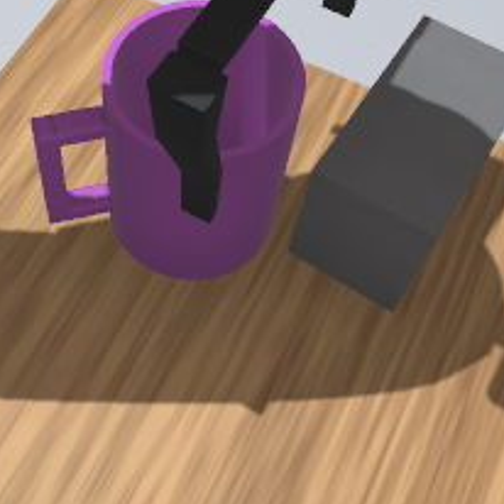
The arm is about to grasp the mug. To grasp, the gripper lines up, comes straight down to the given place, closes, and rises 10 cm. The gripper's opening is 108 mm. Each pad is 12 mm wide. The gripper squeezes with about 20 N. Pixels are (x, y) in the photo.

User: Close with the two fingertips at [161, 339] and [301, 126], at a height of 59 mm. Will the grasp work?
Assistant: No
